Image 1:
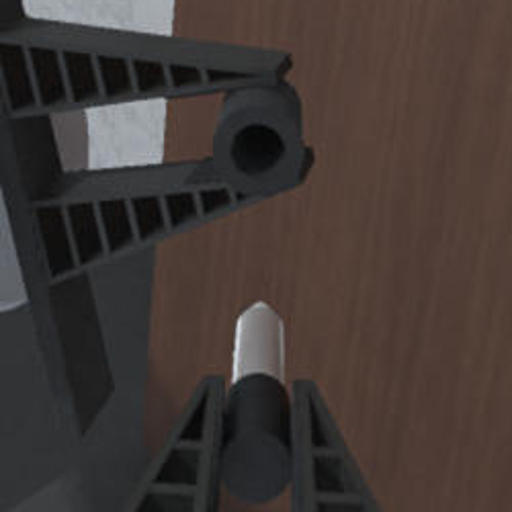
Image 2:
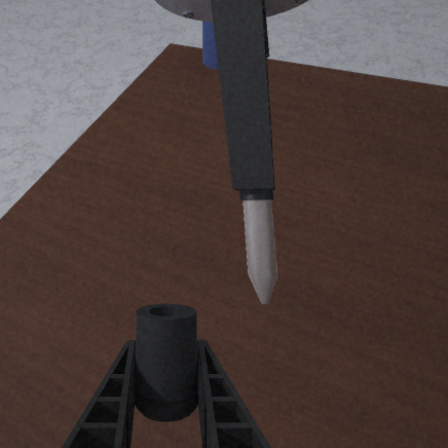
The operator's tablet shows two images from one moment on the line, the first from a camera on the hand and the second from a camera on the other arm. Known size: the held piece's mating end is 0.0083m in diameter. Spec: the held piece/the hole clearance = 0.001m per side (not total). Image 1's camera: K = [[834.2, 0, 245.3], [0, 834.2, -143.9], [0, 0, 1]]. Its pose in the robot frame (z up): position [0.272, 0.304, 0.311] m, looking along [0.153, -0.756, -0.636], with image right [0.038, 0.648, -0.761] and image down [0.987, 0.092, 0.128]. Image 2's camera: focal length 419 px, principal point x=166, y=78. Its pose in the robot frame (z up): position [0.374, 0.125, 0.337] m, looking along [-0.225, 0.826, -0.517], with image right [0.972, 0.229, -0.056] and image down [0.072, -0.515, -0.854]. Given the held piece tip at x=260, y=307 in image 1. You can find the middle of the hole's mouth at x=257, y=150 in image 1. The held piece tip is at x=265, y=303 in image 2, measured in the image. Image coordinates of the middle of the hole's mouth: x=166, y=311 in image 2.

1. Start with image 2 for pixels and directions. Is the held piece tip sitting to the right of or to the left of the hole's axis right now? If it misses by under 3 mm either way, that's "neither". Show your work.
Tip at x=265, y=303, hole at x=166, y=311
Gap along the axis ≈ 3.3 mm
Pushed straight in, it lands at x=265, y=316
Its miss has a component of 99.4 px to the right
Scale that way ≈ 3.54 px/mm
Offset = 99.4 / 3.54 = 28.1 mm
Answer: right

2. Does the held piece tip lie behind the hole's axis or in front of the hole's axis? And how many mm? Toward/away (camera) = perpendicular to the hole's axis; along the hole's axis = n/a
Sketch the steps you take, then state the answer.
Image 2: tip at x=265, y=303, hole at x=166, y=311
Image 1: tip at x=260, y=307, hole at x=257, y=150
Let g be the gap along the axis, d the offset away from image 2's camera, and s the offset to the right in image 2
s ≈ 28.1 mm
In image 2 it looks 1.9 mm out along the axis: 0.97 g + 0.23 d - 0.02 s = 1.9
In image 1 it looks 3.7 mm across the axis (right is positive): 0.97 d + 0.23 s = 3.7
Solving: g = 3.2 mm, d = -2.8 mm
Answer: in front, 2.8 mm

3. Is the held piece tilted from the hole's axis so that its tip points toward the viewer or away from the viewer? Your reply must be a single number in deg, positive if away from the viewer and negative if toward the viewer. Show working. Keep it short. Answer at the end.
If it were straight, the held piece would be seen about 78° from end-on
It's seen about 79° from end-on
Its rear end leans 79 - 78 = 1° away from the viewer, so its tip points toward the viewer
Answer: -1
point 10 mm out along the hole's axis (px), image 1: x=255, y=172
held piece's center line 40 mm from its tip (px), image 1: x=256, y=463
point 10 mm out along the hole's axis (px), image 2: x=166, y=273
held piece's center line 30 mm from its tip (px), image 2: x=256, y=192
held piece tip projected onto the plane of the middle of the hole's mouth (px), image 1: x=261, y=297

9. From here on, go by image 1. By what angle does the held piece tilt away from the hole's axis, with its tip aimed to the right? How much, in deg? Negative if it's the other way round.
-1
